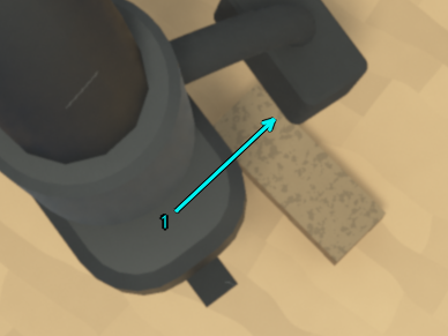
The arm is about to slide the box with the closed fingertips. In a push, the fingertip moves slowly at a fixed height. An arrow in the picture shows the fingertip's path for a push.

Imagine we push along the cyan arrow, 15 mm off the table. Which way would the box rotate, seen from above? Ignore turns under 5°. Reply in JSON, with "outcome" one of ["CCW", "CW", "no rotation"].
{"outcome": "CW"}
